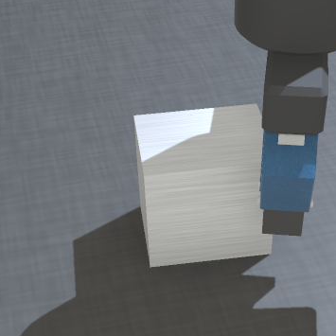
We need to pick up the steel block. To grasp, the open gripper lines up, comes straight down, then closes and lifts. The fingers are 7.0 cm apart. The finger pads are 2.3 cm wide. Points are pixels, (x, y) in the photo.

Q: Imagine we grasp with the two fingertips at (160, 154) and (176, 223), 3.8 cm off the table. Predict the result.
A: It swings in the fingers, since they grip too far from its center of mass.
